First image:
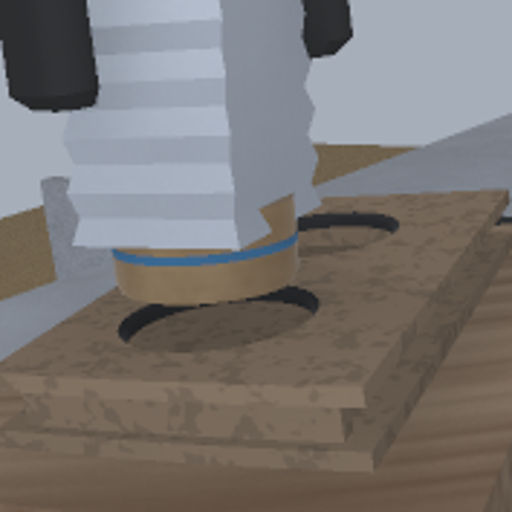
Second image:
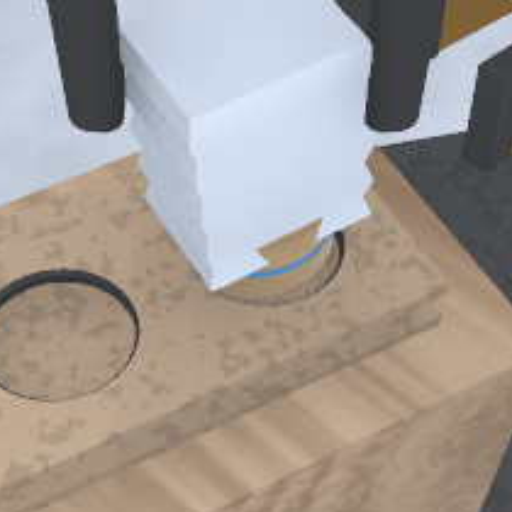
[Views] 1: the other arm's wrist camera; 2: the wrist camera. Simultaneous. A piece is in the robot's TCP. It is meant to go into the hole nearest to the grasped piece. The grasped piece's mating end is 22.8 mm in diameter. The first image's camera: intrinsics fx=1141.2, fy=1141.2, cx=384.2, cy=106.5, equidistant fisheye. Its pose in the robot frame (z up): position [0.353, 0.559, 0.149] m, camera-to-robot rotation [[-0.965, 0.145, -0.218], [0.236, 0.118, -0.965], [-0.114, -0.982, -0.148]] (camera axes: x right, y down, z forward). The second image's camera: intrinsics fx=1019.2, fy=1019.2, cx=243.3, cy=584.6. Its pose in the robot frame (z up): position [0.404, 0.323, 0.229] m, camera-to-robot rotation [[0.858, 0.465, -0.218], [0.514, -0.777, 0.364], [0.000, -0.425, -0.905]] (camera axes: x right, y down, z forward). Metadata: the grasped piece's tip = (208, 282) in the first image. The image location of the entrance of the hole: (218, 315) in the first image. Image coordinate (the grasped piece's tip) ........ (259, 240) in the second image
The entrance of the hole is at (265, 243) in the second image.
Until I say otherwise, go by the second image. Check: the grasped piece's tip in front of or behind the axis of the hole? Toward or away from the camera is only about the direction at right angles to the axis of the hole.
in front

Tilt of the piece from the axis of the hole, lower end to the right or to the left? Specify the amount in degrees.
right, 5°

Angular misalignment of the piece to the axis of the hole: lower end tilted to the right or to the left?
right

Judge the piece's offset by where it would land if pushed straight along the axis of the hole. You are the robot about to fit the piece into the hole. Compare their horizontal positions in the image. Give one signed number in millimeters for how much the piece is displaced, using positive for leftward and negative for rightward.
+1 mm

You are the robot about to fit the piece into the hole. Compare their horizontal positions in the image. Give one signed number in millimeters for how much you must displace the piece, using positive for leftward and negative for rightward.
-1 mm

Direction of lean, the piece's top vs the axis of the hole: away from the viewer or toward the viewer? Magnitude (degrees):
0°
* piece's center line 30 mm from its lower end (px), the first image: (188, 38)
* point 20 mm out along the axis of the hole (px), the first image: (194, 155)
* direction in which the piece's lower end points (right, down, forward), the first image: [0.06, 0.99, 0.09]
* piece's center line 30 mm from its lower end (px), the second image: (243, 70)
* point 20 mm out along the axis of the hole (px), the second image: (268, 140)
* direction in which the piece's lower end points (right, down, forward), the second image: [0.08, 0.42, 0.91]
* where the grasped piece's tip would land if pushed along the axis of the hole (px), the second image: (258, 257)
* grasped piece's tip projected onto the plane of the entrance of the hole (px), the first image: (212, 309)
